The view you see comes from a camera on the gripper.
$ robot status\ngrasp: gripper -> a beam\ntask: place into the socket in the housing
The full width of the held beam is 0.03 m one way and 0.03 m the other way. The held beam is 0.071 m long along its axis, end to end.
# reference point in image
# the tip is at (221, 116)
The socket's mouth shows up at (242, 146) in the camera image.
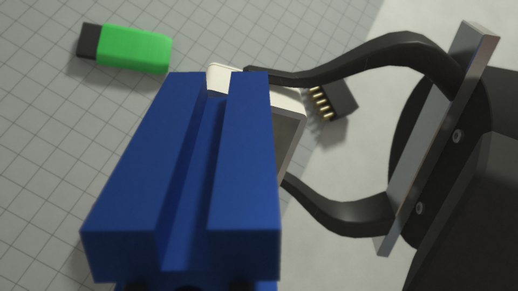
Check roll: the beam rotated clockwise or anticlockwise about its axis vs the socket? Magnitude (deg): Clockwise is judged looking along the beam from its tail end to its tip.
17° anticlockwise

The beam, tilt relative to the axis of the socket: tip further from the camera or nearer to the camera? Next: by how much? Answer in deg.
4° further

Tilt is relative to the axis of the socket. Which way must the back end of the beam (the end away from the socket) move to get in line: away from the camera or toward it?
Away from the camera

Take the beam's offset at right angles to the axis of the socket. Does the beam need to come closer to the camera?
No.

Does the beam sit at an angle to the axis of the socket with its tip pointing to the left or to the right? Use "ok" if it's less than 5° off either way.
ok
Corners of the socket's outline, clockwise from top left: (208, 96), (300, 119), (271, 190), (188, 171)
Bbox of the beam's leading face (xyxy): [169, 71, 267, 156]
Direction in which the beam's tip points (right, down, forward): [-0.01, -0.49, 0.87]
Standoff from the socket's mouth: 4 mm
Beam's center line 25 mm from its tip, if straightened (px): (216, 160)
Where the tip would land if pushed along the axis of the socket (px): (221, 110)
